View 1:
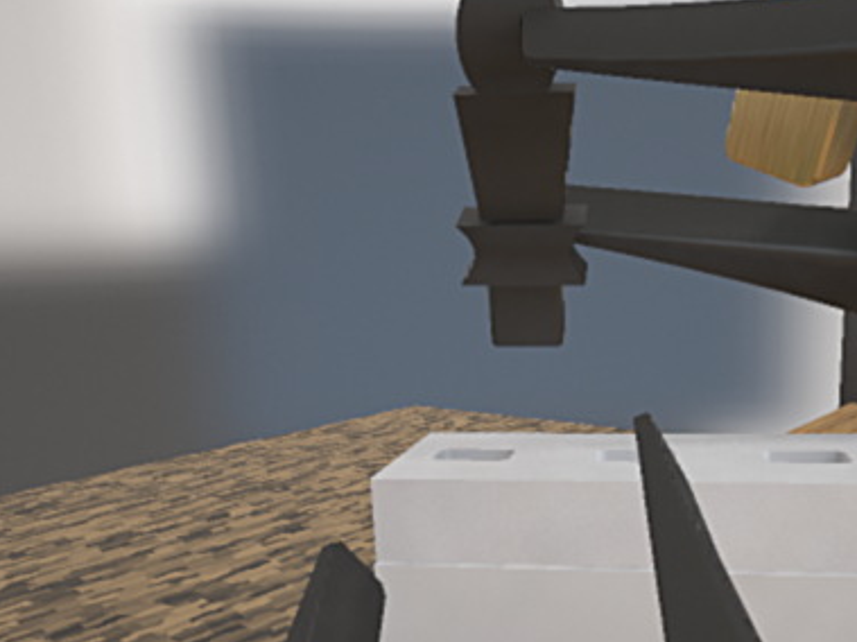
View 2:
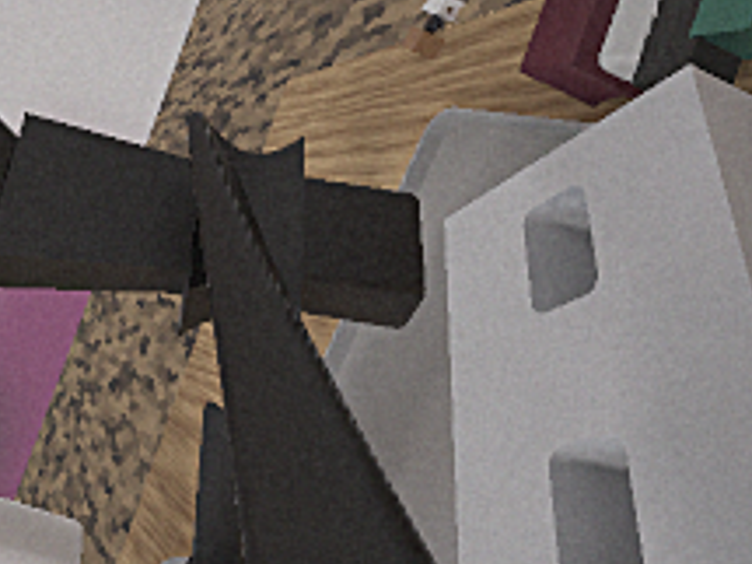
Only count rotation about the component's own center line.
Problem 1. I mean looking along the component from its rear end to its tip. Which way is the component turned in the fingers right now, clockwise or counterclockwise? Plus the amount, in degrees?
Clockwise, 25°
